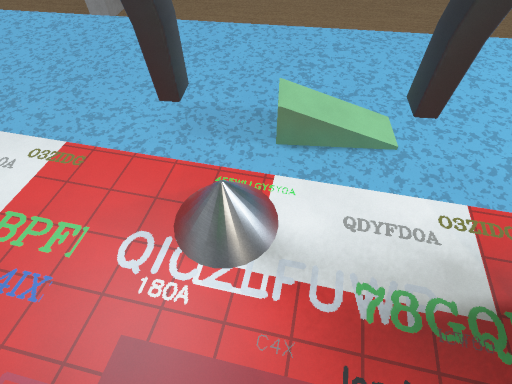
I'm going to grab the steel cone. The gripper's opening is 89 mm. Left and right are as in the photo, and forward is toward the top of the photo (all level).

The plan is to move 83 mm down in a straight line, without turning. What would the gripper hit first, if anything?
The steel cone
